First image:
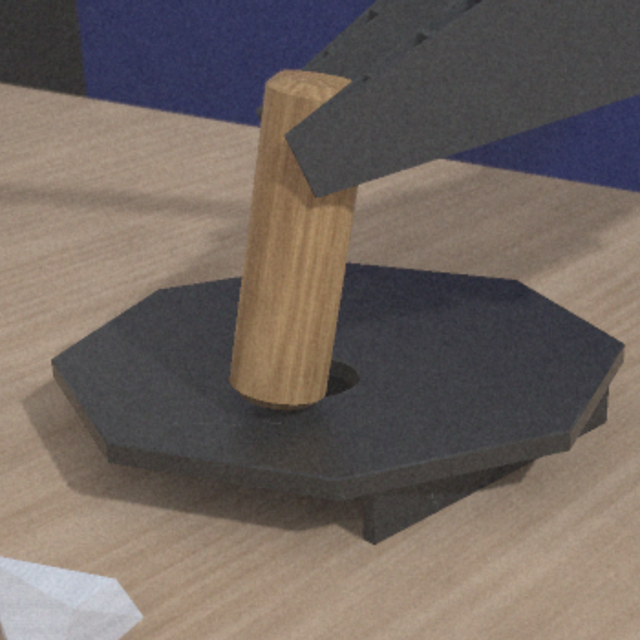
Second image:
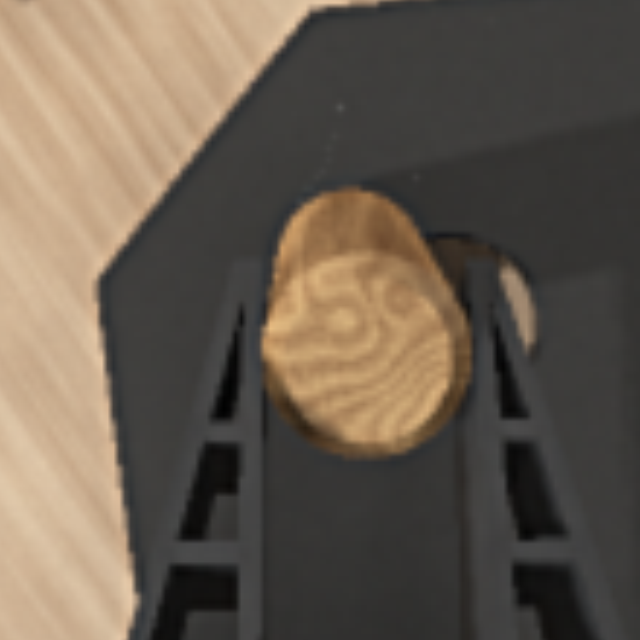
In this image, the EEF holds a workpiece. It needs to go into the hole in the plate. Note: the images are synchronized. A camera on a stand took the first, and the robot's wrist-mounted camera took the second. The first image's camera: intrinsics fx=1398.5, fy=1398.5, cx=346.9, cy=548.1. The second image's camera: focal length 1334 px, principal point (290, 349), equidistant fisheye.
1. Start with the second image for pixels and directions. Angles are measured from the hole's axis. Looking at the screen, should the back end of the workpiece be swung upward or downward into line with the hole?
upward
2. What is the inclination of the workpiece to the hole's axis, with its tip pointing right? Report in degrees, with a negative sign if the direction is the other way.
0.7
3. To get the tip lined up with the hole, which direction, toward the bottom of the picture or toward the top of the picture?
down
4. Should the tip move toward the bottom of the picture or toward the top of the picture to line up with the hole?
down
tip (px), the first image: (276, 395)
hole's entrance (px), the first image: (301, 375)
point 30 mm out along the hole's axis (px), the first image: (295, 235)
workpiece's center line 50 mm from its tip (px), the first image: (312, 140)
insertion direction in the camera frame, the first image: [0.03, 0.87, 0.49]
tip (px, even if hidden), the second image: (350, 259)
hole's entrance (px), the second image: (453, 324)
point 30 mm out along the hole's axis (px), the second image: (483, 329)
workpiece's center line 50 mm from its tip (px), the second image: (363, 337)
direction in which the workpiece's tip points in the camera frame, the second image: [0.02, -0.22, 0.98]
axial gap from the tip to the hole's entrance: 3 mm
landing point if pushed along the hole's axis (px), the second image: (349, 260)
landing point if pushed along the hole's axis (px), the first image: (277, 407)
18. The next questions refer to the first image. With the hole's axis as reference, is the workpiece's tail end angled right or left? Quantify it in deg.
right, 10.3°
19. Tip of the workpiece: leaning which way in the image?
Left
